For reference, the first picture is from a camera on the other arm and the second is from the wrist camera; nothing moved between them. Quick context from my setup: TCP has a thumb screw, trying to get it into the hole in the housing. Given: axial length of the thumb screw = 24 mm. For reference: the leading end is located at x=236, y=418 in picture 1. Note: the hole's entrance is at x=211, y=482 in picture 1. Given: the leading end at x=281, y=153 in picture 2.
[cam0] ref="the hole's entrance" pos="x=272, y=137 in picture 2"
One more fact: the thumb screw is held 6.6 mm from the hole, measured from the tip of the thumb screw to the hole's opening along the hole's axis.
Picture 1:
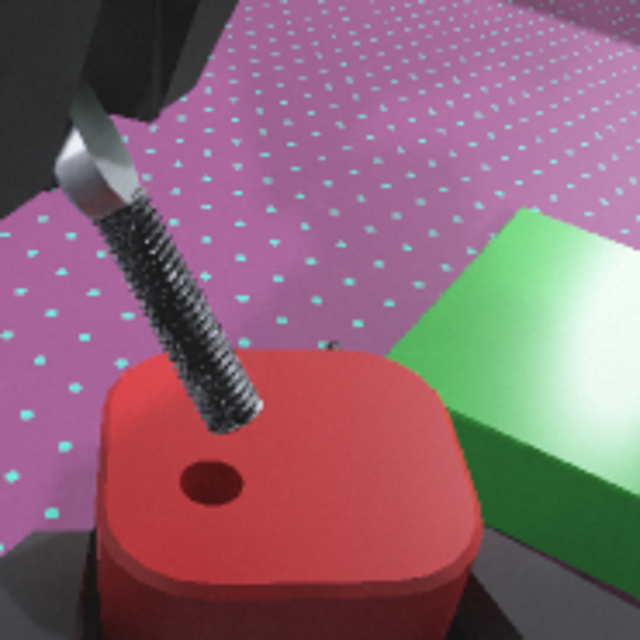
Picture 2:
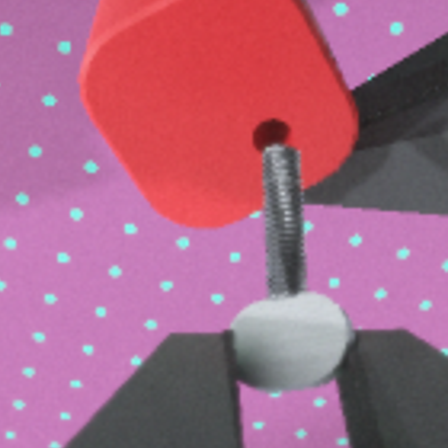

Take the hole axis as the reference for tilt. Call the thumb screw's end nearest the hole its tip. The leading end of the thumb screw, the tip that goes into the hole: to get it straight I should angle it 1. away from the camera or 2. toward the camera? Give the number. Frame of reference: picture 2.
1

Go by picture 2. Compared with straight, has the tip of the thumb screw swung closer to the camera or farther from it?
closer
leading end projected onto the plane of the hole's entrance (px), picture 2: x=274, y=124
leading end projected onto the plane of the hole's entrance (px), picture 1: x=230, y=491
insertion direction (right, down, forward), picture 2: [-0.01, -0.47, 0.88]
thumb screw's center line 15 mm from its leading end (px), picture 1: x=121, y=211
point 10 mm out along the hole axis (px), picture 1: x=218, y=367
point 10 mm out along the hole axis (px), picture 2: x=282, y=183

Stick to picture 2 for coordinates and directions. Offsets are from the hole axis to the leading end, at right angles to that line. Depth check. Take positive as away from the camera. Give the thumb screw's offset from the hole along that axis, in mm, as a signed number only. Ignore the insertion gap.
-1

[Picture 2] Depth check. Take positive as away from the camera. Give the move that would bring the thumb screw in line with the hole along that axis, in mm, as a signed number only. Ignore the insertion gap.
+1
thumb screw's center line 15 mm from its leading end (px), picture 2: x=287, y=296
